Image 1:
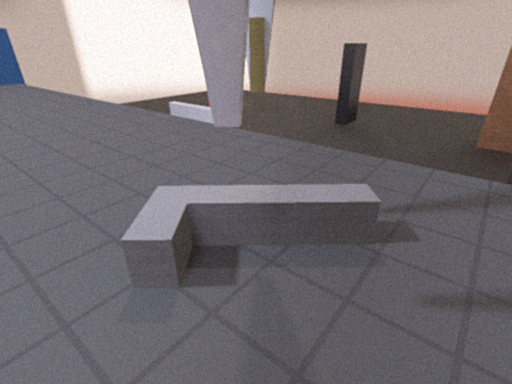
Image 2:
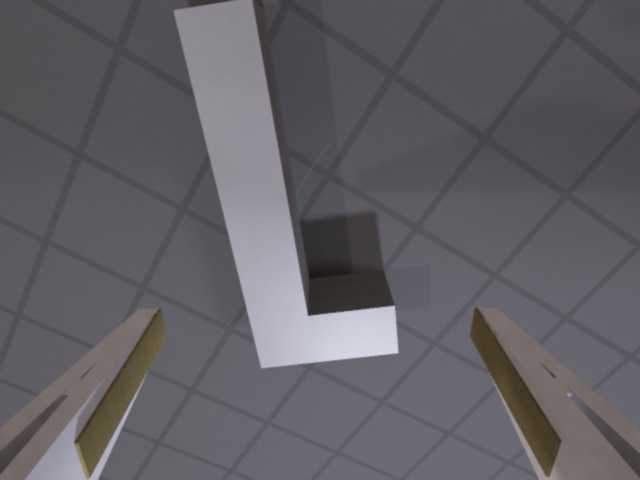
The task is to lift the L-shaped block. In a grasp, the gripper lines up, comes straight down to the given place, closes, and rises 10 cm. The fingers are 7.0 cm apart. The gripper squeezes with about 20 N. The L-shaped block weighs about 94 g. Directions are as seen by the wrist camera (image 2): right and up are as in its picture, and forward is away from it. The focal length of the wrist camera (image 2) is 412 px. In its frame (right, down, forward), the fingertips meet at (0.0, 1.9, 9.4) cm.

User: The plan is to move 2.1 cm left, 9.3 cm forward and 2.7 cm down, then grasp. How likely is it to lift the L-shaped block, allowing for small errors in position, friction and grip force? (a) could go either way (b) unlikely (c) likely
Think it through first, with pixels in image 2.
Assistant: Open fingertips: (195, 341) and (349, 340)
Their height above the table: 0.8 cm
Way in: clear.
The fingers overlap it by 2.1 cm from their tips.
They only catch its edge, so the first finger pushes it aside.
Answer: b

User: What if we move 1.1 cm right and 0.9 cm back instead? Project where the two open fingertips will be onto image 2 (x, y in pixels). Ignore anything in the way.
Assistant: (198, 331) and (539, 330)

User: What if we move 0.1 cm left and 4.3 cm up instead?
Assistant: (161, 133) and (469, 133)

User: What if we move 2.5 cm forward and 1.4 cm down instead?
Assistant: (197, 352) and (439, 352)

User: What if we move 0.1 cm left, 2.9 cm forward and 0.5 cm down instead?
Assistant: (197, 320) and (432, 319)

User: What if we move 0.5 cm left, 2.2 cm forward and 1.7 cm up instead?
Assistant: (175, 245) and (425, 245)

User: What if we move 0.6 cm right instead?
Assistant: (191, 322) and (499, 322)
